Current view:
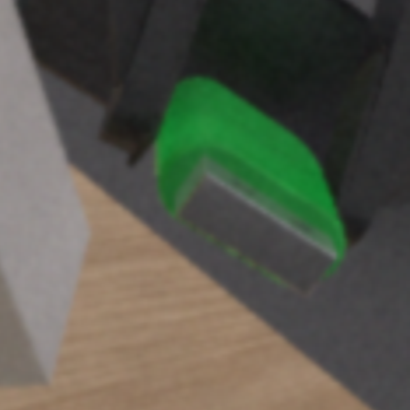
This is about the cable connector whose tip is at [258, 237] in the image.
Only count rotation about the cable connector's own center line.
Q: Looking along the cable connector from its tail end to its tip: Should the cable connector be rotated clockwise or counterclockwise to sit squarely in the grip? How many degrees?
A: Clockwise, 10°
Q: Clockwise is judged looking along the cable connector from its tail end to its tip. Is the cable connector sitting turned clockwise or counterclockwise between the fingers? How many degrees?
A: Counterclockwise, 10°
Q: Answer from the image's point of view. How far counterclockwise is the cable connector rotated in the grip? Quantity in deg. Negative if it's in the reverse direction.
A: -10
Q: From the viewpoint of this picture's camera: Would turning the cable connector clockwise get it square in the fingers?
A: No
